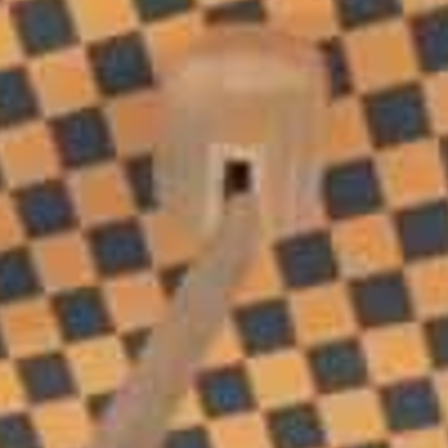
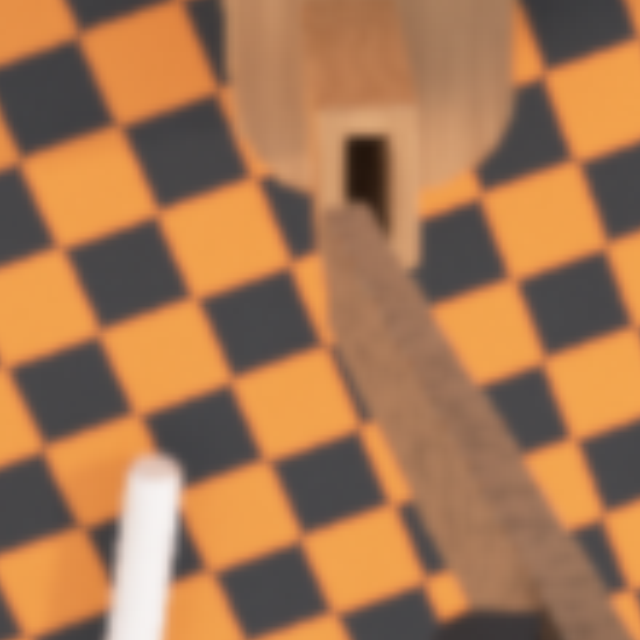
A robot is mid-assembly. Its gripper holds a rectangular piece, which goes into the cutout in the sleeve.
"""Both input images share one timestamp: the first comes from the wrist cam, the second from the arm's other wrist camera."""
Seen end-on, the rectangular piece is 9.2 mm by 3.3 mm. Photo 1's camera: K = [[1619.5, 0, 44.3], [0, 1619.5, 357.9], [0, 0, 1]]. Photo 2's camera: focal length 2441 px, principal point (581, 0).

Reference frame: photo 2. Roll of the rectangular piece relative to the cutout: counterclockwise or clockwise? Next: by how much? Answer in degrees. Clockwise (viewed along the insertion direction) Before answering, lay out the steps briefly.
Across its tip, its midline runs from (323, 269) to (369, 264)
Matched to the cutout, that would run from (323, 269) to (369, 264)
So it's rolled about 0°
So: 0°
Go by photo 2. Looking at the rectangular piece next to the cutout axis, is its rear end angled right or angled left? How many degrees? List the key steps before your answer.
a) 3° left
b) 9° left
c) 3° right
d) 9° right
Tip at (346, 266)
30 mm back along its center line: (442, 438)
If it were straight, that would be at (372, 491)
The difference has a component of 76.1 px right
At about 16.61 px/mm, that's 76.1 / 16.61 = 4.6 mm
Its rear end leans asin(4.6 / 30) = 9° that way, so its tip points left
So: d
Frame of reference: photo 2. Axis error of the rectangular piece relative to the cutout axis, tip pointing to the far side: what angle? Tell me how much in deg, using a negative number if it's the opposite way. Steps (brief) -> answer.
If it were straight, the rectangular piece would be seen about 27° from end-on
It's seen about 23° from end-on
Its rear end leans 27 - 23 = 4° to the near side, so its tip points to the far side
So: 4
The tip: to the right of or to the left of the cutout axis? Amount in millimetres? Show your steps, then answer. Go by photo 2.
Tip at (346, 266), cutout at (368, 191)
Gap along the axis ≈ 12.5 mm
Pushed straight in, it lands at (337, 193)
Its miss has a component of 30.5 px left
Scale that way ≈ 13.11 px/mm
Offset = 30.5 / 13.11 = 2.3 mm
So: left, 2.3 mm
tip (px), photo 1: (245, 226)
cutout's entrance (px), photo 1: (235, 194)
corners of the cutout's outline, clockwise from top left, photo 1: (223, 159), (251, 160), (247, 228), (220, 226)
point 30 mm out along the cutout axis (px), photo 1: (213, 275)
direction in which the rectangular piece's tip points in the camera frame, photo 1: [0.33, -0.48, 0.81]
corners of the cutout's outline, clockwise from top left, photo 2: (342, 135), (390, 132), (393, 245), (346, 248)
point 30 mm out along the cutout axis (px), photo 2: (396, 385)
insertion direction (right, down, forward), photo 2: [-0.14, -0.35, 0.93]
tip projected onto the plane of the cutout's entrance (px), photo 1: (253, 194)
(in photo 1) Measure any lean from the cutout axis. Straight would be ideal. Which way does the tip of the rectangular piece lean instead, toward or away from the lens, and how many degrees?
Toward the lens, 7°
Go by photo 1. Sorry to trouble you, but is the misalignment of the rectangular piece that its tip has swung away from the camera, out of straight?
No
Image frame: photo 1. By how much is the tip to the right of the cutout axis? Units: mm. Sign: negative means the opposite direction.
2.3
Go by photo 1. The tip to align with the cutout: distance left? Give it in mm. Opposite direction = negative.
2.3
